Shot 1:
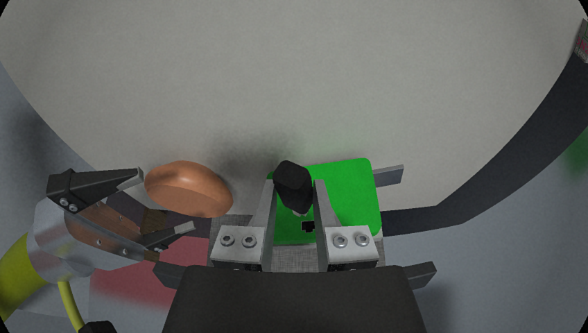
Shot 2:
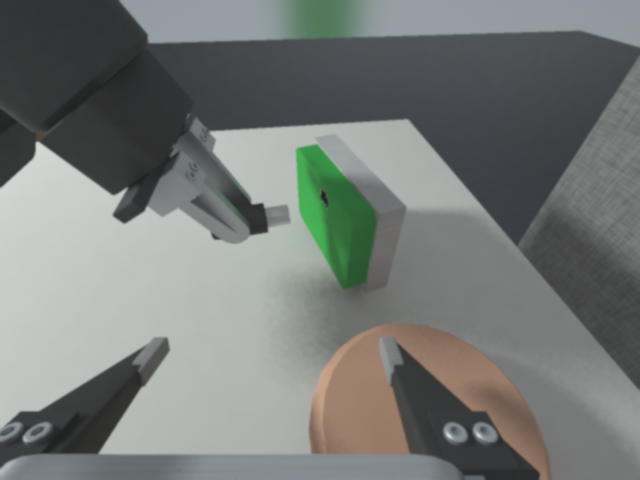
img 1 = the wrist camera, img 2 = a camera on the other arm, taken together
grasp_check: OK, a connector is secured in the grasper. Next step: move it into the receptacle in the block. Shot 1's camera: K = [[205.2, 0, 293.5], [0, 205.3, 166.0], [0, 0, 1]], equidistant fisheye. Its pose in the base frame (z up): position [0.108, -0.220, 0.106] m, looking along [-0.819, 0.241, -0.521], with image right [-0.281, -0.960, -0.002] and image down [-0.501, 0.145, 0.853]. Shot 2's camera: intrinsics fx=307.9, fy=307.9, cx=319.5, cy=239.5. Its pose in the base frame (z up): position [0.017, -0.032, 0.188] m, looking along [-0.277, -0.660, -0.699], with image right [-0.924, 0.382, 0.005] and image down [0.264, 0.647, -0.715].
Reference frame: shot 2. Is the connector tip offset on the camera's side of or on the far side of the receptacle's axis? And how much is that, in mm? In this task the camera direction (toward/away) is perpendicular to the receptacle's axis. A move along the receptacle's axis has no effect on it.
3.3 mm to the far side

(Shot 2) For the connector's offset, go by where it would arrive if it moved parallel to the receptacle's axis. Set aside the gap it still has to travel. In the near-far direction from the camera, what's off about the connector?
It's too far from the camera.

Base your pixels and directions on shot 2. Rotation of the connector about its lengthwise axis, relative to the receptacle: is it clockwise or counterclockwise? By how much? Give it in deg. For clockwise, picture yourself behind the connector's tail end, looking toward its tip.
30 deg clockwise

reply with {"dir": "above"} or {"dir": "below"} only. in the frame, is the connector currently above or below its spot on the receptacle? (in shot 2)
{"dir": "below"}

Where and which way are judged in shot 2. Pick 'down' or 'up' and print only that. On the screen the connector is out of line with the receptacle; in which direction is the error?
down

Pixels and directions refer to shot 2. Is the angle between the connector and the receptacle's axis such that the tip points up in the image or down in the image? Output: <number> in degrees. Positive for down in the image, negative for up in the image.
5

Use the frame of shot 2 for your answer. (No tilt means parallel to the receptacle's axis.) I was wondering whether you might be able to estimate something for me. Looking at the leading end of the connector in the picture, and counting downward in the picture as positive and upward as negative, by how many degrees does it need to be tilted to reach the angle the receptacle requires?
-5°

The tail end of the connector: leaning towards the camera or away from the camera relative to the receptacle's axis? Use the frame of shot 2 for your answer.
away
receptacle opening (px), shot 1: [308, 225]
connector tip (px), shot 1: [300, 209]
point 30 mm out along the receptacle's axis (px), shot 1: [299, 214]
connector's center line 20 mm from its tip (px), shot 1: [297, 198]
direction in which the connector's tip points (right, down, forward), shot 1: [0.13, 0.53, 0.84]
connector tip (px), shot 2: [288, 214]
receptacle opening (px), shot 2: [324, 198]
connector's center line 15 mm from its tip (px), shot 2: [266, 217]
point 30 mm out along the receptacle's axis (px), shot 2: [281, 209]
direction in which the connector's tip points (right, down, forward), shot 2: [0.97, -0.17, 0.16]
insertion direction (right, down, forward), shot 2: [0.92, -0.26, 0.28]
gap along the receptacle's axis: 25.6 mm
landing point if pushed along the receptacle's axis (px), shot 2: [324, 205]
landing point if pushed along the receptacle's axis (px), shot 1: [308, 219]
